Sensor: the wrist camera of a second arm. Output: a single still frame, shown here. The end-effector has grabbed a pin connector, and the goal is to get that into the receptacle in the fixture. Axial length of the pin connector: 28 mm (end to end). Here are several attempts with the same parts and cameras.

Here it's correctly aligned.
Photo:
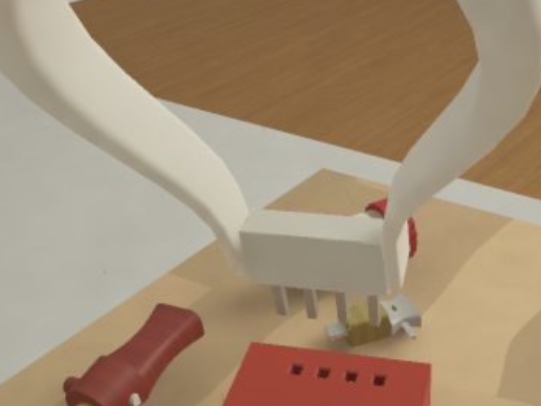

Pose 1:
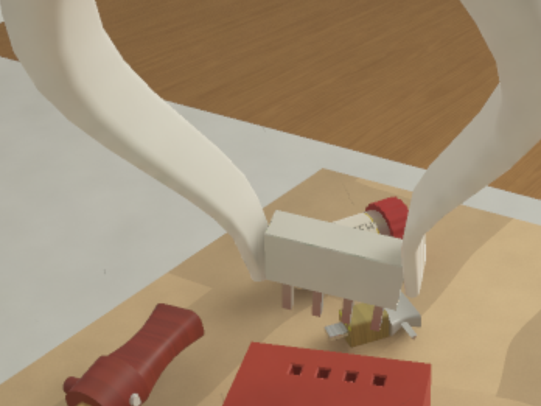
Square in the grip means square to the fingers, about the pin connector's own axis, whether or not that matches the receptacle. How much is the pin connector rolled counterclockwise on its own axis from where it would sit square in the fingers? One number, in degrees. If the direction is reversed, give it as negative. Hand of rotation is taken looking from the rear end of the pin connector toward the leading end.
-0.3

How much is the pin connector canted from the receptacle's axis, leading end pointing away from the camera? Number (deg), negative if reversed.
6.7
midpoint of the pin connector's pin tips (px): (331, 316)
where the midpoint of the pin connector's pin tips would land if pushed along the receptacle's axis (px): (337, 357)

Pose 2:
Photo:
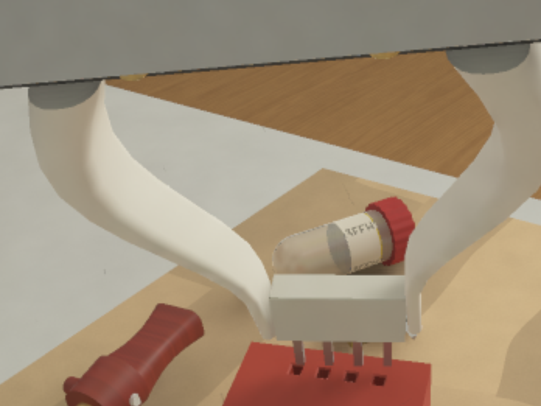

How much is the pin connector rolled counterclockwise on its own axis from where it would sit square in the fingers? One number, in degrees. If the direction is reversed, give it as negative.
0.0

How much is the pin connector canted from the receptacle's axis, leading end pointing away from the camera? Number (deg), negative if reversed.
0.6
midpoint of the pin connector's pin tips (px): (343, 362)
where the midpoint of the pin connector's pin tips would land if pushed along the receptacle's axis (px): (344, 370)

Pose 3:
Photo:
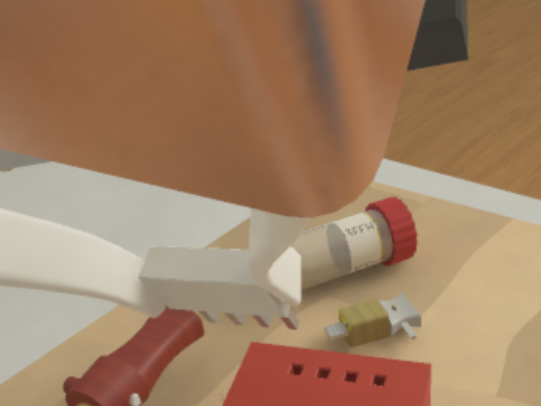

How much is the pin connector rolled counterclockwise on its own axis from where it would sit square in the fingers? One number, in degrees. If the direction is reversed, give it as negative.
-9.0

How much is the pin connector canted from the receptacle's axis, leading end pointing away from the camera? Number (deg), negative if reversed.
13.5
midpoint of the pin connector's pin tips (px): (253, 322)
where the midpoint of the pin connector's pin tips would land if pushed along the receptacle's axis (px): (264, 363)

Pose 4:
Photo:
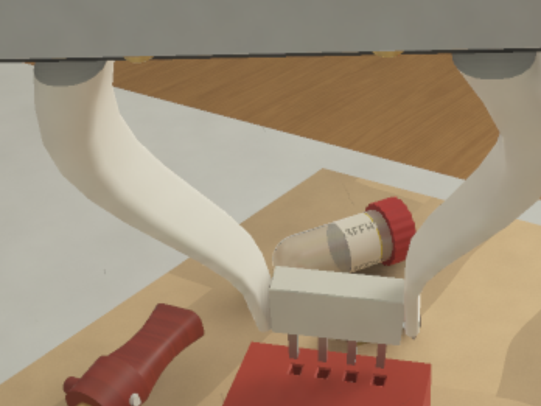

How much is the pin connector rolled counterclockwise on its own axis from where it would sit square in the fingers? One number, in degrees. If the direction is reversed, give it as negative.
0.5

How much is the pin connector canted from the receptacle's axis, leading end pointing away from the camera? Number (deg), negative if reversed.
1.0
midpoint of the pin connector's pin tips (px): (336, 360)
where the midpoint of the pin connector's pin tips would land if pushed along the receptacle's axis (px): (338, 369)

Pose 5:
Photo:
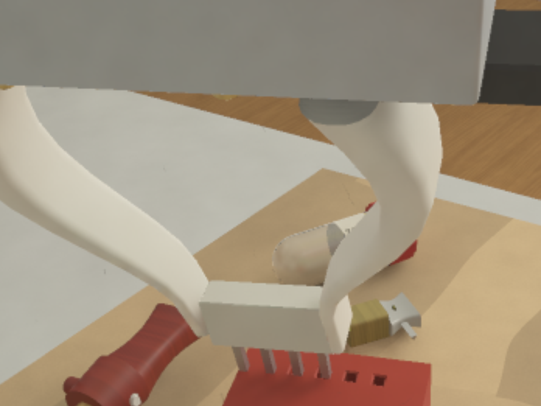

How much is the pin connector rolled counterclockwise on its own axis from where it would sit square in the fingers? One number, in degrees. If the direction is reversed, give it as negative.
2.2

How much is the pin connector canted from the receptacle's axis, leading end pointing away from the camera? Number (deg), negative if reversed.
-2.6
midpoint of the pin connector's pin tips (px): (285, 371)
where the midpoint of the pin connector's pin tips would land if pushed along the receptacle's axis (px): (285, 374)

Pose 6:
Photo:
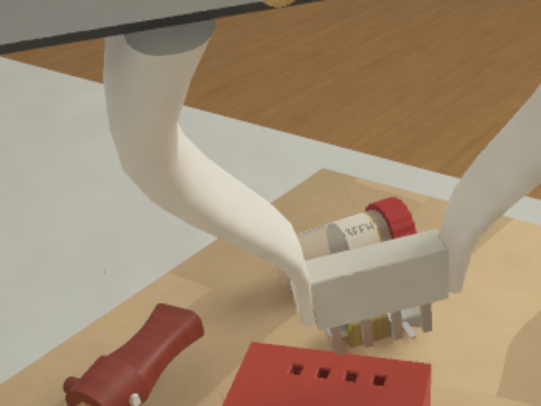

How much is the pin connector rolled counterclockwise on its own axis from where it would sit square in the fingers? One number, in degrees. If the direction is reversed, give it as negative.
0.0

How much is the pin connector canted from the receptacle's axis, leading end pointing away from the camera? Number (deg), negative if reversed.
-1.0
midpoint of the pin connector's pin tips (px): (383, 340)
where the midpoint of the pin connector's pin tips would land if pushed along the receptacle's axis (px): (384, 370)
